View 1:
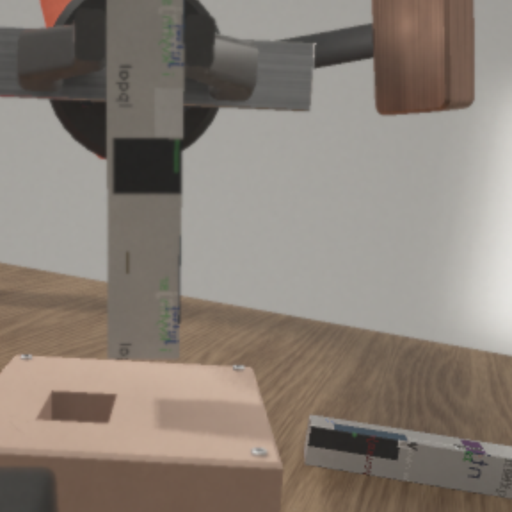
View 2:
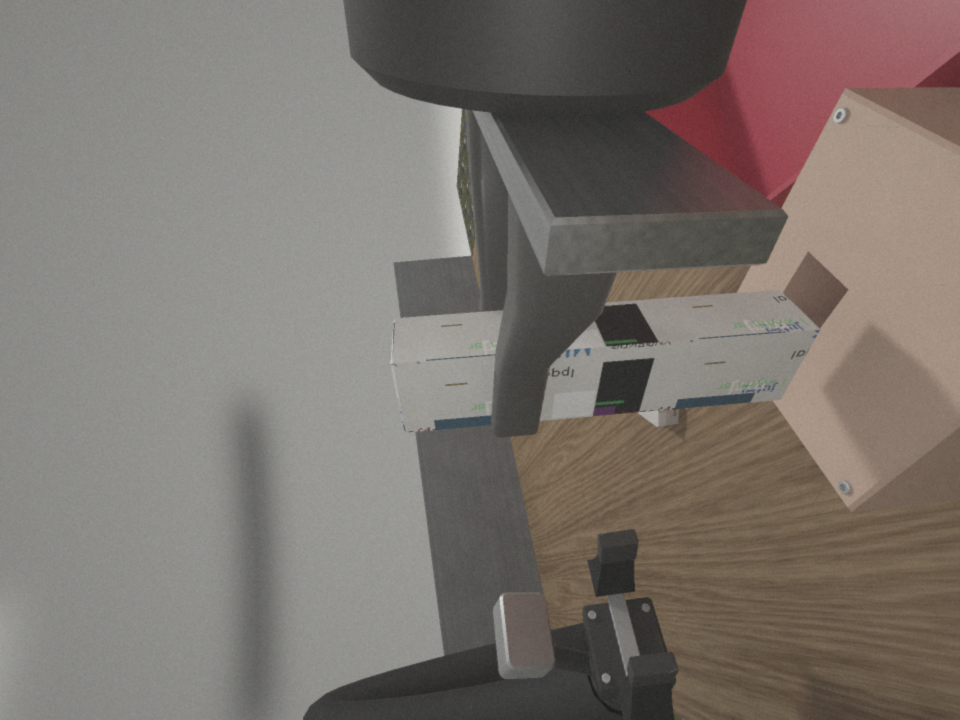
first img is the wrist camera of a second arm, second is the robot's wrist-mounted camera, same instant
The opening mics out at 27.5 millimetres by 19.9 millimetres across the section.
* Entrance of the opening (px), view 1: (78, 406)
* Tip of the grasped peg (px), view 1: (142, 346)
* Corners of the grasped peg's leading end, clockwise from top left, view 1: (110, 334), (170, 334), (177, 359), (110, 360)
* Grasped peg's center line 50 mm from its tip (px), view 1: (143, 167)
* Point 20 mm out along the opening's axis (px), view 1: (80, 337)
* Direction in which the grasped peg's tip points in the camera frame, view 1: [-0.01, 0.98, 0.21]
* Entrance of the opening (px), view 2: (804, 304)
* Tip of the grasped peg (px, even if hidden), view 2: (782, 345)
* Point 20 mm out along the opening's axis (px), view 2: (747, 307)
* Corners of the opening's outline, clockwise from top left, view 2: (808, 251), (848, 289), (800, 355), (768, 316)
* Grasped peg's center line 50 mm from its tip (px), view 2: (617, 358)
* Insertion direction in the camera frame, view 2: [0.99, -0.07, 0.11]
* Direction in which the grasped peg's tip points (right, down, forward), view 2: [1.00, -0.08, 0.05]
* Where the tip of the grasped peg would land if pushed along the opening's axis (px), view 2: (838, 341)
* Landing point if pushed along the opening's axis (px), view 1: (139, 409)
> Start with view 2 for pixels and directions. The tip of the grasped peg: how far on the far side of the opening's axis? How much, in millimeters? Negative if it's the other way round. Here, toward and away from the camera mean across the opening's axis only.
-12.6
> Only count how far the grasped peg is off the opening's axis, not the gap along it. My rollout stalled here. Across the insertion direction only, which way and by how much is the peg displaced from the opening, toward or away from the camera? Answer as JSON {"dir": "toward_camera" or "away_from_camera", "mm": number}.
{"dir": "toward_camera", "mm": 12.6}
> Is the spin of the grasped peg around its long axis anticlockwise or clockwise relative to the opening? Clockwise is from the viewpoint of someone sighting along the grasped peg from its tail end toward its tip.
Anticlockwise
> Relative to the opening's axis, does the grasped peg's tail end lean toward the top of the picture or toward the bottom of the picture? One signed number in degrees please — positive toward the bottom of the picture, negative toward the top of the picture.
+1
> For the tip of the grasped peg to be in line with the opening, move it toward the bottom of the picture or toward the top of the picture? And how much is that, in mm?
Up, 12.3 mm
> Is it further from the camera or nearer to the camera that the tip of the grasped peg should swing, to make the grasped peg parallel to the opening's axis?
Further
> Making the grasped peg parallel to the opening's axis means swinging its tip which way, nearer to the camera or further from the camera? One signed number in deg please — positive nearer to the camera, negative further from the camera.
-3
